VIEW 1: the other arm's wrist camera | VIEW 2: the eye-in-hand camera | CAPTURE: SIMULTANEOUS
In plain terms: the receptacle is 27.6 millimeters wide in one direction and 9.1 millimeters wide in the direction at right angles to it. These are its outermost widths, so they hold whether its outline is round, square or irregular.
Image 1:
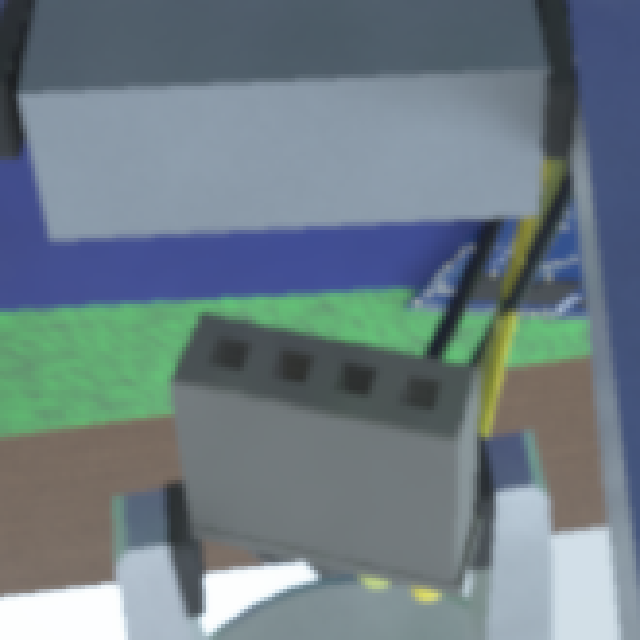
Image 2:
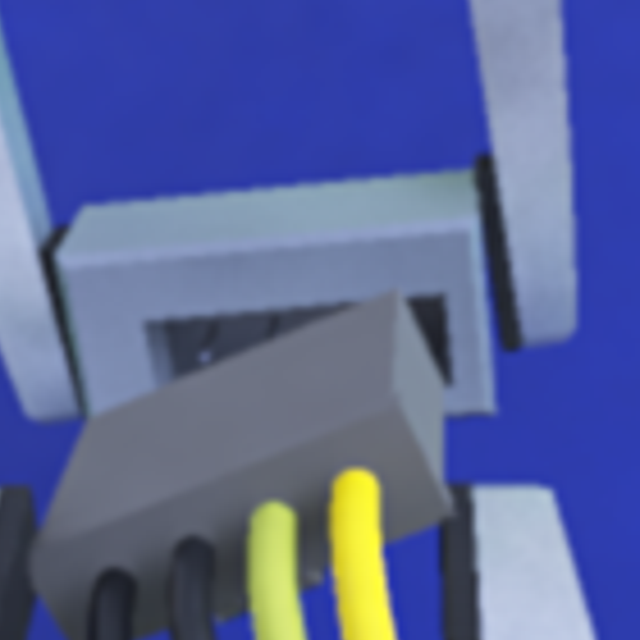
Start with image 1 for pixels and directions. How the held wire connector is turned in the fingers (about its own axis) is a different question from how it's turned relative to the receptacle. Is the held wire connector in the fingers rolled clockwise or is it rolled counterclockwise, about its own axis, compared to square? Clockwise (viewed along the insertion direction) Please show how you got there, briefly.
Across its leading end, its midline runs from [184, 343] to [469, 402]
Square in the fingers, that would run from [174, 392] to [470, 352]
So it's rolled about 24° counterclockwise
Answer: Counterclockwise

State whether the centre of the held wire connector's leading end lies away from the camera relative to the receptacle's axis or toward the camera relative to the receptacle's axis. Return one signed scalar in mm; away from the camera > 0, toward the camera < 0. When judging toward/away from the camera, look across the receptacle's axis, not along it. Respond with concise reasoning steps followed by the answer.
Image 1: leading end at [324, 372], receptacle at [317, 137]
Image 2: leading end at [264, 398], receptacle at [299, 353]
Let g be the gap along the axis, d the offset away from image 1's camera, and s the offset to the right in image 1
s ≈ -0.6 mm
In image 1 it looks 21.2 mm out along the axis: 0.73 g - 0.68 d = 21.2
In image 2 it looks 4.0 mm out along the axis: 0.37 g + 0.9 d - 0.25 s = 4.0
Solving: g = 23.9 mm, d = -5.5 mm
Answer: -5.5

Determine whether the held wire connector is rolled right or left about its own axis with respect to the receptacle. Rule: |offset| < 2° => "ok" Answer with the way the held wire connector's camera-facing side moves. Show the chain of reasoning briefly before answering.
Across its leading end, its midline runs from [184, 343] to [469, 402]
Matched to the receptacle, that would run from [174, 381] to [472, 364]
So it's rolled about 18° left
Answer: Left
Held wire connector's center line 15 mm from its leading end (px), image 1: [330, 471]
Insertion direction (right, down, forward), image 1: [0.00, -0.77, -0.64]
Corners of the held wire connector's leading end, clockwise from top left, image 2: [88, 416], [398, 285], [443, 380], [138, 504]
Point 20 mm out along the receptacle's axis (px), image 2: [283, 442]
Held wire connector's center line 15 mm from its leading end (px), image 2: [247, 479]
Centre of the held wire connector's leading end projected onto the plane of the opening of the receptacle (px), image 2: [286, 296]
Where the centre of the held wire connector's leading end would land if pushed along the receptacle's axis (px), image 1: [312, 185]

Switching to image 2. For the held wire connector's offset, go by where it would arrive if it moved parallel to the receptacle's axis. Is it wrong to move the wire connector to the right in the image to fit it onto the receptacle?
No

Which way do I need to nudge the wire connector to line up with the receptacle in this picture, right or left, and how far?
Right, 2.2 mm
